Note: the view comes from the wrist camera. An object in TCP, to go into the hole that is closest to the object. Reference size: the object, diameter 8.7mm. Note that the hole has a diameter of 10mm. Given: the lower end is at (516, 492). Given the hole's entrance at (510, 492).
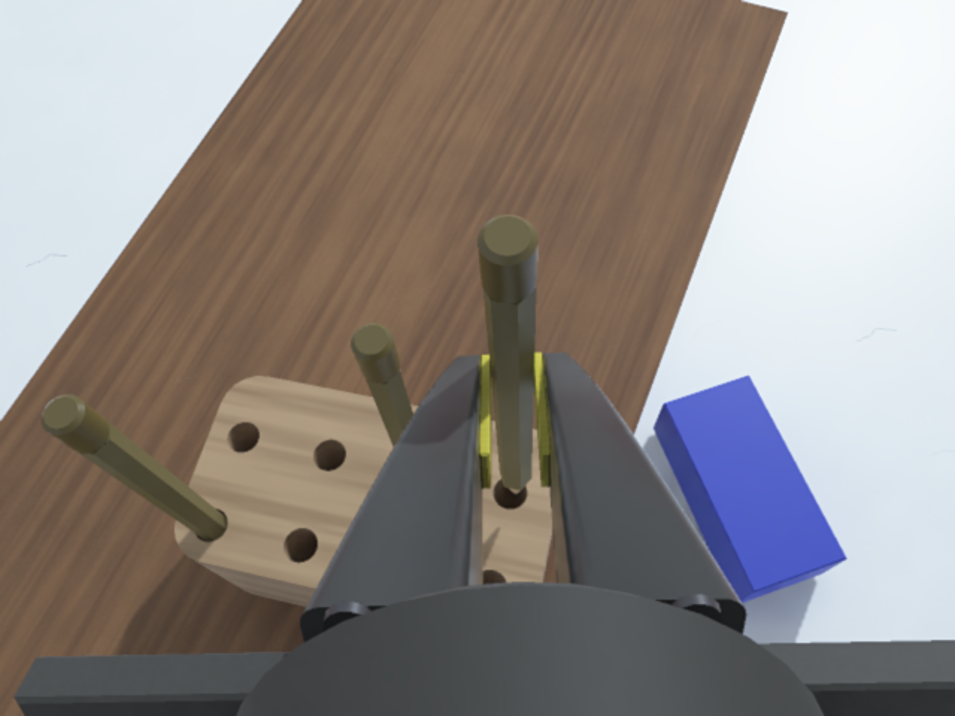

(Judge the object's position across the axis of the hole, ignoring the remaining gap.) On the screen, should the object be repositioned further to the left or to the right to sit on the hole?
It should be repositioned further to the left.
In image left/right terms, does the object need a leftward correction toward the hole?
Yes
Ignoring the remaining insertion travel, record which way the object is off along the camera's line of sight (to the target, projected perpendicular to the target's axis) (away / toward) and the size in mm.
Toward, 2.1 mm
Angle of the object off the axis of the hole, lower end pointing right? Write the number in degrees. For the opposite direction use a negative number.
0
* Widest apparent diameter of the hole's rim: 34 px
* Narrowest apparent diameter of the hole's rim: 33 px
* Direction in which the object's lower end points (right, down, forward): [0.05, 0.43, 0.90]
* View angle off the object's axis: 16°
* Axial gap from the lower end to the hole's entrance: 7.2 mm
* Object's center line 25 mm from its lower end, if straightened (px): (516, 464)
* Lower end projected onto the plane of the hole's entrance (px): (516, 499)
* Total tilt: 1°
